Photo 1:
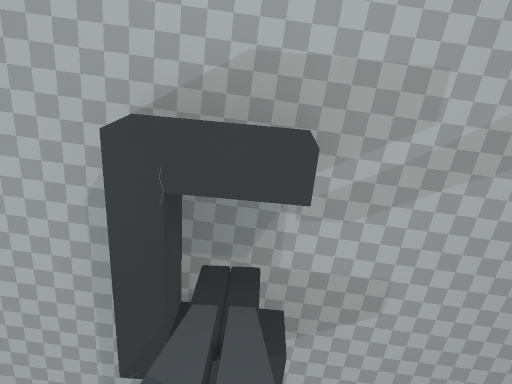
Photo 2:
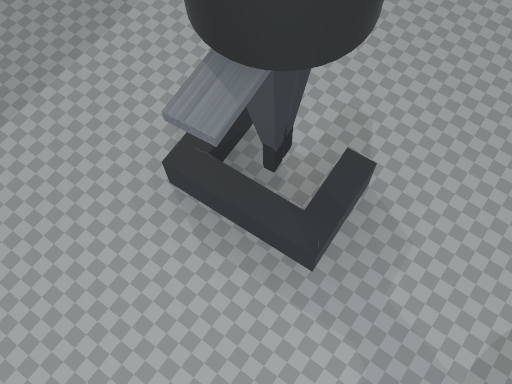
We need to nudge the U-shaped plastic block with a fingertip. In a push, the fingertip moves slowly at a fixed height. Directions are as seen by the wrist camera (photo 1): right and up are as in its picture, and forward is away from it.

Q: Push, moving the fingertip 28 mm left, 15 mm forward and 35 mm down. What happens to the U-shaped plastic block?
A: It slides, and turns clockwise by about 10° (seen from above).
